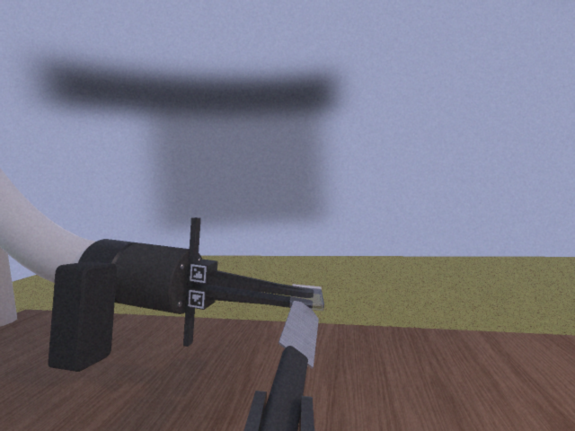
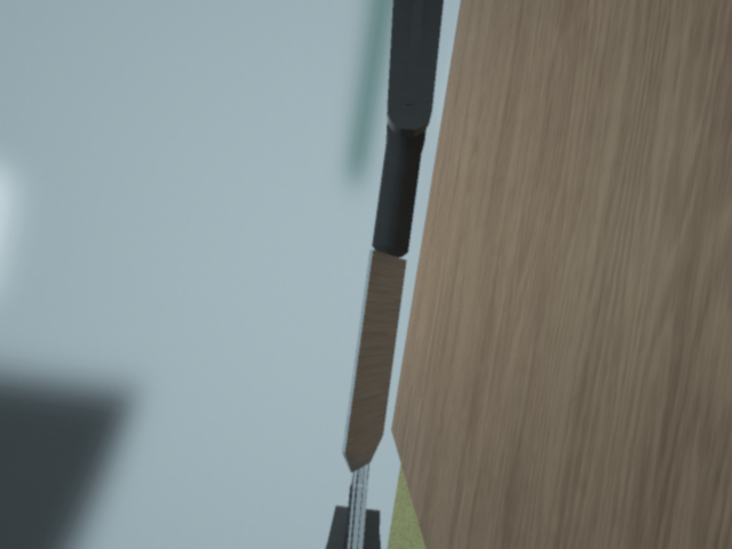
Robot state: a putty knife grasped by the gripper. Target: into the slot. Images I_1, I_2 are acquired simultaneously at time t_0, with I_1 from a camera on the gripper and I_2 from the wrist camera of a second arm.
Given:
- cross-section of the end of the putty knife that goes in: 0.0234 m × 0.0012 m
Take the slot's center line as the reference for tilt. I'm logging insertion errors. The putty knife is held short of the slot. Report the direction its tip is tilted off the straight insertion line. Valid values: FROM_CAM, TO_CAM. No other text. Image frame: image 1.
TO_CAM
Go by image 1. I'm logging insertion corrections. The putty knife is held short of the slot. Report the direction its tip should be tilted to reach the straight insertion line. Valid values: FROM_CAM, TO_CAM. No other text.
FROM_CAM
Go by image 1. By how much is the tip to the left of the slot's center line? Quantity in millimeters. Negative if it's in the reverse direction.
0.1
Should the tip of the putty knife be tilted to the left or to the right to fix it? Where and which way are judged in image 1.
The tip should be tilted to the left.
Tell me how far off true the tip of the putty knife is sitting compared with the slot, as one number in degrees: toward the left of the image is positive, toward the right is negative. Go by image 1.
-5.3°
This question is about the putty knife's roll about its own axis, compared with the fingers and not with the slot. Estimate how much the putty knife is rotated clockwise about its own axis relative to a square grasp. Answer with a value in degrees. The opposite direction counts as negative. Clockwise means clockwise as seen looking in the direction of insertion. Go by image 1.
30.6
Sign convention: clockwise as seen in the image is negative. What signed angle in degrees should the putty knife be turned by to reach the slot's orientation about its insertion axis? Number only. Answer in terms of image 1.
30.7
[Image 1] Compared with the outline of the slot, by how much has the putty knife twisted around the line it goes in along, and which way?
Clockwise, 30.7°.
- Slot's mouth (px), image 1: (306, 306)
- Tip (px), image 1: (306, 306)
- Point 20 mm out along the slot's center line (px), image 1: (306, 315)
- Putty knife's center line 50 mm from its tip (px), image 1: (299, 336)
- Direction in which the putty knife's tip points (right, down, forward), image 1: [0.15, -0.09, 0.98]
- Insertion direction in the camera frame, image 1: [0.06, -0.04, 1.00]
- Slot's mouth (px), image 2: (361, 468)
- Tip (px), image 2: (360, 467)
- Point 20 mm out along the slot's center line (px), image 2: (366, 406)
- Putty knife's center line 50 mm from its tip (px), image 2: (381, 318)
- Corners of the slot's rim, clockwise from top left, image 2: (360, 456), (365, 456), (362, 483), (355, 483)
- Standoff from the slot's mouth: 0.5 mm
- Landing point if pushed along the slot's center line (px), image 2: (360, 468)
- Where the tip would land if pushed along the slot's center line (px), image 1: (306, 306)
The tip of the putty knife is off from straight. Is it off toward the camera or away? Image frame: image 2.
away
